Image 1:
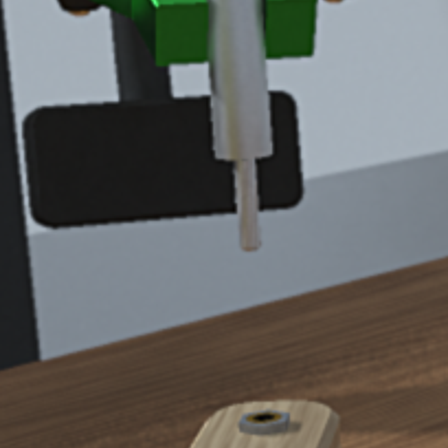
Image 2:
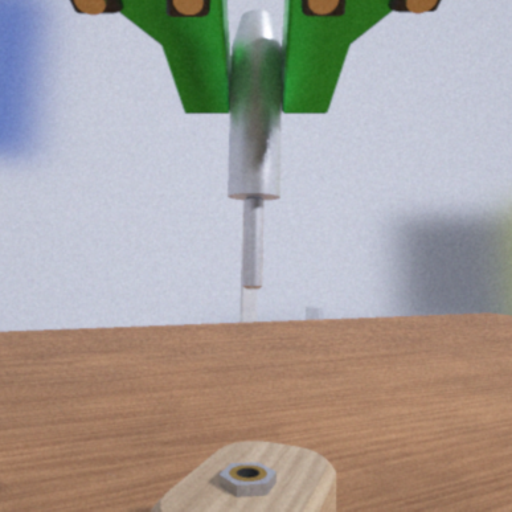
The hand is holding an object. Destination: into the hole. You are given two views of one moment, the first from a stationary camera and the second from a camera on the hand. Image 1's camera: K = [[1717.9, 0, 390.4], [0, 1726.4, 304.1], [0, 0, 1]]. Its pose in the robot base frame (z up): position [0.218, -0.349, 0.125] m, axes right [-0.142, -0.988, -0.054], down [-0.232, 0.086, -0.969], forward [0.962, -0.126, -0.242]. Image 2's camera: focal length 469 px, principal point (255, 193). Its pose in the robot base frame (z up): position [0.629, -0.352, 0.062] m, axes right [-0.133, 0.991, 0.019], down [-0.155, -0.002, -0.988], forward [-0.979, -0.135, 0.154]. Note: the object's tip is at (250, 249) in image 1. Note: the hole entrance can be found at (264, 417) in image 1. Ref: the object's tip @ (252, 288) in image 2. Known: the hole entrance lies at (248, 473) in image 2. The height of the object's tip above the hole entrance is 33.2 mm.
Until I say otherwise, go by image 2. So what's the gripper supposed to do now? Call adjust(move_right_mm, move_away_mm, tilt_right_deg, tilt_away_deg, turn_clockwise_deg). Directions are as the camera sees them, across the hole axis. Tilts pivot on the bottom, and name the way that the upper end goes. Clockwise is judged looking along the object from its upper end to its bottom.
adjust(-0.1, 0.1, 0, 0, 0)
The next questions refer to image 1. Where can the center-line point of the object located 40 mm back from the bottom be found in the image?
(235, 35)
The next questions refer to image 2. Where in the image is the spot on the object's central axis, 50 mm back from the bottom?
(256, 47)
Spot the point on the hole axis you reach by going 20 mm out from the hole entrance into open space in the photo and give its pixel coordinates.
(250, 359)
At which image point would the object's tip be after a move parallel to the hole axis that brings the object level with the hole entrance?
(248, 473)
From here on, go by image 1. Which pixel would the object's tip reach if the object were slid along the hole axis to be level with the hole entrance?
(263, 417)
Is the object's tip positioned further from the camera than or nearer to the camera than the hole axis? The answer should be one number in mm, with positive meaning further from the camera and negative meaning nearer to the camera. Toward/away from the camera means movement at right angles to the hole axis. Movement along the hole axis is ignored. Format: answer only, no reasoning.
0.1
